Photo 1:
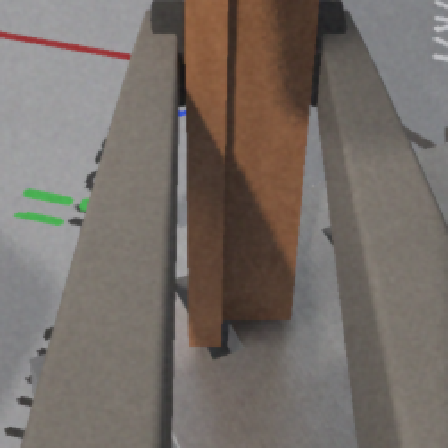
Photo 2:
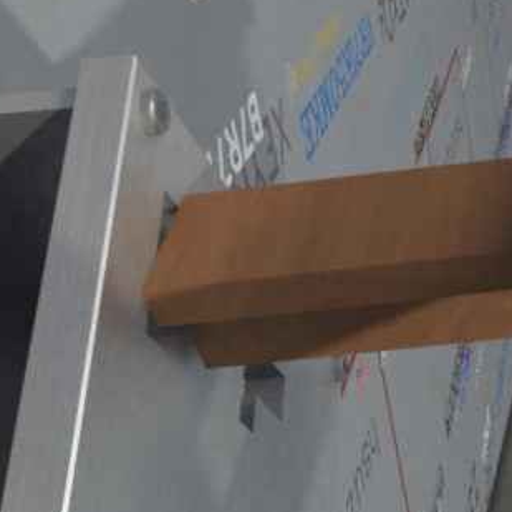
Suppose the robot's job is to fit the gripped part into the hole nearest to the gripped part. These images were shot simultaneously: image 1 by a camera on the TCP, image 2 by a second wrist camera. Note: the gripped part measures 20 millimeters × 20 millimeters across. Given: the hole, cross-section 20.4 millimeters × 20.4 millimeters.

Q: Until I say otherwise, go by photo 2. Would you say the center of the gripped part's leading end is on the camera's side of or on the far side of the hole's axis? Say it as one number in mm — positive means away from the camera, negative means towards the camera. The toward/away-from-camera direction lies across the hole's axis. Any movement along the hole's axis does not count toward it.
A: -0.5
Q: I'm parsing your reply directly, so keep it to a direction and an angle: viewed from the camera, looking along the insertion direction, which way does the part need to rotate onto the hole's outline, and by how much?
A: counterclockwise 25°
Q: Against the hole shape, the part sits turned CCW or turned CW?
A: CW
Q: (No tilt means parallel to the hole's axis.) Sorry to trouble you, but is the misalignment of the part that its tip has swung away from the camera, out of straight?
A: Yes
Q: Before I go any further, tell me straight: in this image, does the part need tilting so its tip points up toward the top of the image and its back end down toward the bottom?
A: Yes
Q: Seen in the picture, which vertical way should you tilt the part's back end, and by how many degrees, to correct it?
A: Down, 2°
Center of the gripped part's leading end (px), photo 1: [239, 303]
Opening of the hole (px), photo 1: [237, 302]
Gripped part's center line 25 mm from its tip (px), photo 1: [242, 218]
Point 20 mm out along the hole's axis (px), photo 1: [244, 234]
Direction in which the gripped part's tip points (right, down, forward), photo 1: [0.00, 0.80, 0.59]
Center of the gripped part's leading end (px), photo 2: [189, 297]
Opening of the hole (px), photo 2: [184, 290]
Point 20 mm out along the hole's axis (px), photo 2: [328, 279]
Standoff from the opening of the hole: 0.8 mm
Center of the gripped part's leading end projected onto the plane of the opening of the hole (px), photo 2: [183, 297]
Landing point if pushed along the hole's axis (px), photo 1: [239, 306]
